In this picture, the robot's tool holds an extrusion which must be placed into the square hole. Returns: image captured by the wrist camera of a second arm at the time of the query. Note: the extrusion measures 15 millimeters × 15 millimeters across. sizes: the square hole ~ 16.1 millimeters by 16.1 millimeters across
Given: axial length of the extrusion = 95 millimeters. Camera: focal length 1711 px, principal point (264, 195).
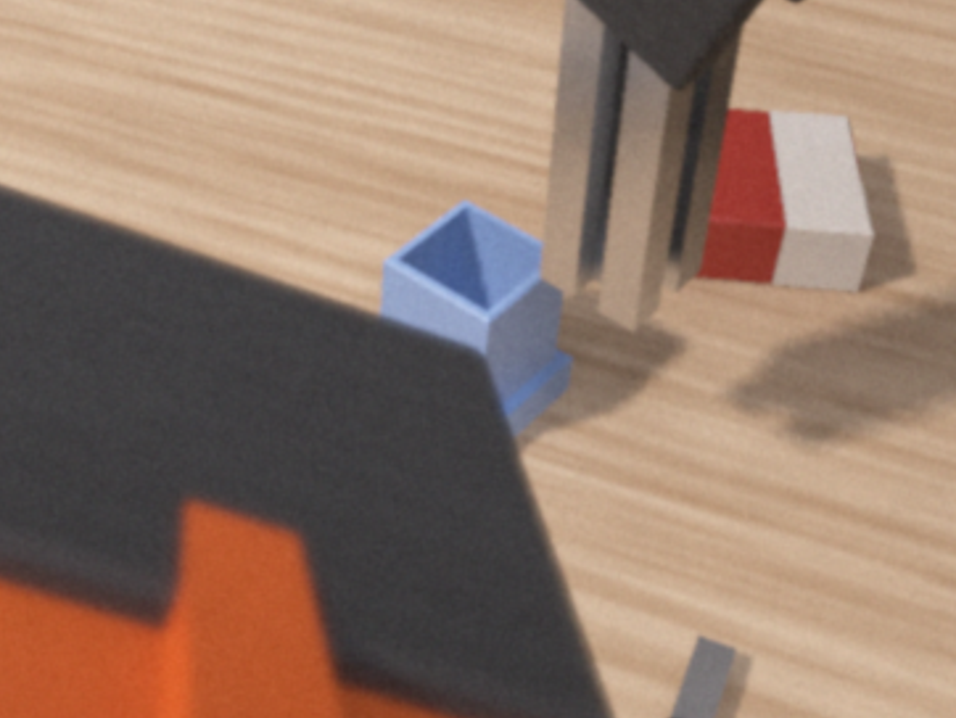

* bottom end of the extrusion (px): (619, 274)
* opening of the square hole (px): (476, 257)
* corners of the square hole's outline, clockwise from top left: (397, 259), (466, 206), (555, 254), (486, 311)
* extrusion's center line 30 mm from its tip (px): (643, 96)
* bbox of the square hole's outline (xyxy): [397, 206, 555, 311]
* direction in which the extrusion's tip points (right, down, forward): [0.04, 0.75, 0.66]
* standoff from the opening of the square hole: 10.4 mm
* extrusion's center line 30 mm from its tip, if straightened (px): (651, 90)
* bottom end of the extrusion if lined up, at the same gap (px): (481, 201)
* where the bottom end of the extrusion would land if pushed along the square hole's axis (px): (610, 330)

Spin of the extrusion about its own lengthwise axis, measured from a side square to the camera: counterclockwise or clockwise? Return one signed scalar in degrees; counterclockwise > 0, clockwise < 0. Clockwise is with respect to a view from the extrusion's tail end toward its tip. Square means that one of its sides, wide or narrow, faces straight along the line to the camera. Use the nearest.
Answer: -30

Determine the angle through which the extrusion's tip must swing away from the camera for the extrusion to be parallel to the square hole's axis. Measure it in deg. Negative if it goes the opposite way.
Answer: -2

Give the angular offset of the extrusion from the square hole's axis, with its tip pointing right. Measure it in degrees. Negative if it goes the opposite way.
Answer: +2

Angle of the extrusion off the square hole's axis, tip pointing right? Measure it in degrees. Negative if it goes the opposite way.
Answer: +2

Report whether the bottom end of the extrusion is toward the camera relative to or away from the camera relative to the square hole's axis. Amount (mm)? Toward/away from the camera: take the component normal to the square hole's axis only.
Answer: toward, 11.3 mm
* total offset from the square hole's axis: 22.6 mm
